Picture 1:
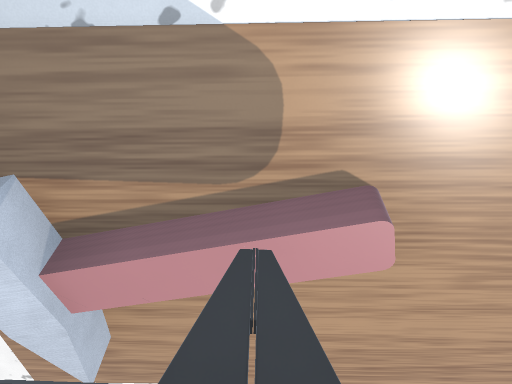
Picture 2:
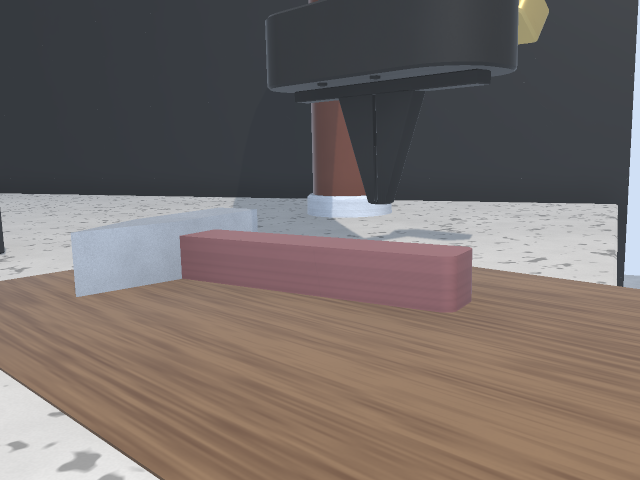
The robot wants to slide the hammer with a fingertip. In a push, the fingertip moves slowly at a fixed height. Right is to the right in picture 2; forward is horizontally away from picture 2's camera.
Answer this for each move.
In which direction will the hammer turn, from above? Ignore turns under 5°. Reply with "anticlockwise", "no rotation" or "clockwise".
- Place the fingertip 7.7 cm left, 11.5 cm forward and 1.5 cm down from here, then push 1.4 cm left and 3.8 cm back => no rotation
